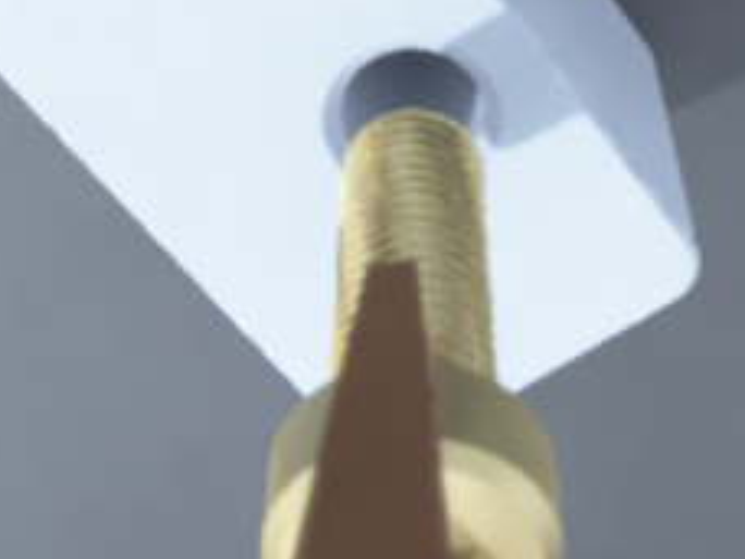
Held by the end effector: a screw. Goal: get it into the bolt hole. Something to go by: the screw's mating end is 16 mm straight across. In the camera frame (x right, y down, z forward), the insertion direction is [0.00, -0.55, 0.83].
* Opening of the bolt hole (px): (412, 121)
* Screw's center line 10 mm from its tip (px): (413, 216)
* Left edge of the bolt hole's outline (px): (339, 121)
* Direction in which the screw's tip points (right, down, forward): [0.00, -0.55, 0.83]
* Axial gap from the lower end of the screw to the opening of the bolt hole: 8.8 mm
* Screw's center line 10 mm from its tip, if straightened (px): (413, 216)
